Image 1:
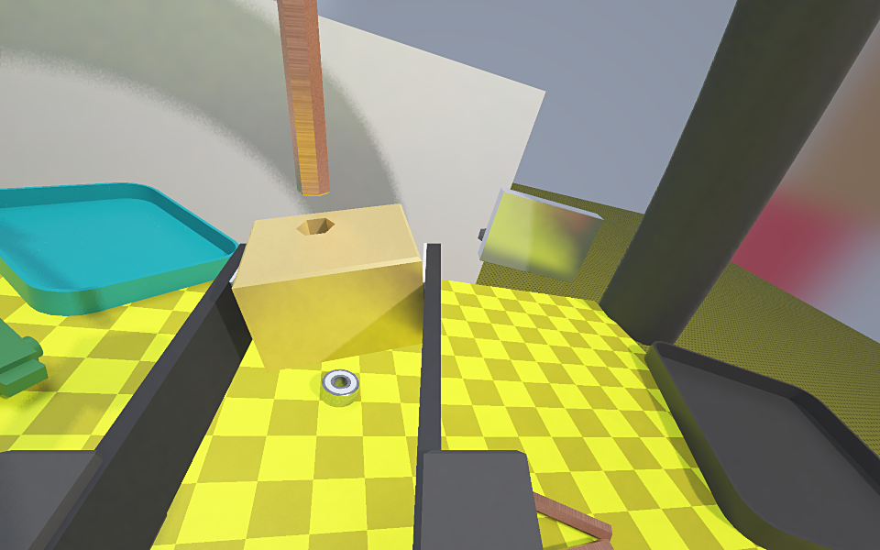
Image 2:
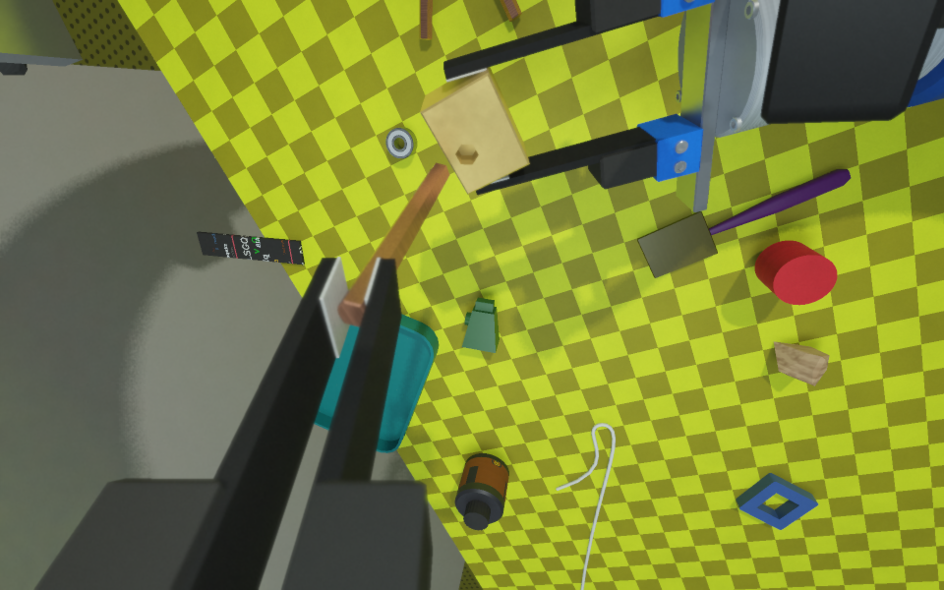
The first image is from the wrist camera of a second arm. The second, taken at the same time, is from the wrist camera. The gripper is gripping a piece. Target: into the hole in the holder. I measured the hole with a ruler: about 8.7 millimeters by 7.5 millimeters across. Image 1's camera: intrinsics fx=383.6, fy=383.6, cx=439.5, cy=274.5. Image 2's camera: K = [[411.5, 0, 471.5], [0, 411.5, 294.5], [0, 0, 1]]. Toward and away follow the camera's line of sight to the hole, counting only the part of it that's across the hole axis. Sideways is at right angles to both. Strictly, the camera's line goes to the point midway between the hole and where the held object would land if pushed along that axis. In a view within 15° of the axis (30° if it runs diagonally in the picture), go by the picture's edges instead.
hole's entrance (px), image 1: (315, 226)
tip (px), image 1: (313, 192)
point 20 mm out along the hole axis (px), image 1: (294, 135)
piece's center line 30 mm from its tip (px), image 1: (301, 51)
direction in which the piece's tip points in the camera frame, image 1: [-0.06, 0.89, 0.45]
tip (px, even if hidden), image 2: (440, 172)
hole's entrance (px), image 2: (467, 154)
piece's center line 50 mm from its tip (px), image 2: (398, 238)
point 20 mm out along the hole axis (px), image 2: (466, 177)
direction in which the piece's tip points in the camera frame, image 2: [0.17, -0.60, 0.78]
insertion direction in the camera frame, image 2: [0.00, -0.64, 0.77]
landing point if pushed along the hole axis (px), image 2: (440, 168)
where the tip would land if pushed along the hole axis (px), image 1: (316, 205)
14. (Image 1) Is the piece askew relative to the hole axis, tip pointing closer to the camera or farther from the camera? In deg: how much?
closer, 7.0°
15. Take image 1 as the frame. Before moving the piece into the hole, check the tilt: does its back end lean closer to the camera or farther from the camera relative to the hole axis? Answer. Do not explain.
farther
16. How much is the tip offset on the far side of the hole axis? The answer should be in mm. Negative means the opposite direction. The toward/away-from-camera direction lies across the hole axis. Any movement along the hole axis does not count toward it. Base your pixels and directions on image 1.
11.2
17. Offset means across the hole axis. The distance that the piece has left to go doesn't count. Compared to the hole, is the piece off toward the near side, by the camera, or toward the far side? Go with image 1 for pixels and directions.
Toward the far side, 11.2 mm.
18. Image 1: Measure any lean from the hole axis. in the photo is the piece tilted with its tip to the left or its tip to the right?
left
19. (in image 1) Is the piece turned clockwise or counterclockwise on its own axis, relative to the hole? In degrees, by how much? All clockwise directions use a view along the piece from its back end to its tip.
clockwise, 8.4°
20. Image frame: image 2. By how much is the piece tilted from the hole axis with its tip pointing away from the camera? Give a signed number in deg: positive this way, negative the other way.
0.9
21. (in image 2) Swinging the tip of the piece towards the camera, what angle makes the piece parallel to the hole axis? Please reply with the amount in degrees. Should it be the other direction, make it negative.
0.9
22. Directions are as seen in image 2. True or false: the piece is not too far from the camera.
False
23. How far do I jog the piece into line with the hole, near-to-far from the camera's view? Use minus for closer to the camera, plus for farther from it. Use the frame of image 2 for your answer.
-6.3 mm
